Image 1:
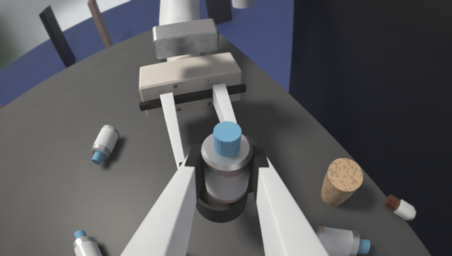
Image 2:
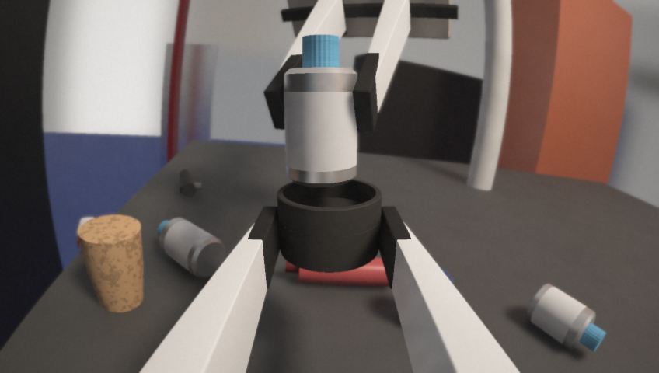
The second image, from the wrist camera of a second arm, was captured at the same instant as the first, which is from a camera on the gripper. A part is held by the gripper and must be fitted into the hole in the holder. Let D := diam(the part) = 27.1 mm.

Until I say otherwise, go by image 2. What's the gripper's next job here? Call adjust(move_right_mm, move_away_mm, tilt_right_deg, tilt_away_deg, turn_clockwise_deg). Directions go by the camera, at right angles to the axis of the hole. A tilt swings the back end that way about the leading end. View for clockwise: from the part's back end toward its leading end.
adjust(3.1, -4.7, 0, 0, 0)
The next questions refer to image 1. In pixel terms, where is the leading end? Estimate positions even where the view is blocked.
(226, 186)
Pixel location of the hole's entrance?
(220, 183)
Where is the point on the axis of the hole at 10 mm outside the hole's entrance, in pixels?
(220, 176)
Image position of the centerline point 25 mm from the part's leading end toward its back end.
(226, 165)
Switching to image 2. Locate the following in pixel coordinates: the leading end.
(321, 178)
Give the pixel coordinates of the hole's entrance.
(329, 190)
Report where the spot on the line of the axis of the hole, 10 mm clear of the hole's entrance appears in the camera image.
(329, 165)
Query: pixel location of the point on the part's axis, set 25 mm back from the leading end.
(320, 114)
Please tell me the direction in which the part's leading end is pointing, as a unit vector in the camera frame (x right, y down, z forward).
[0.00, 0.95, 0.30]
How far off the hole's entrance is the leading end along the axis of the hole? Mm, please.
3.6 mm
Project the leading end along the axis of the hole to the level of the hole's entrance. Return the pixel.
(321, 187)
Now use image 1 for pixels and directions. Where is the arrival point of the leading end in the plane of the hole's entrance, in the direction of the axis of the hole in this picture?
(226, 188)
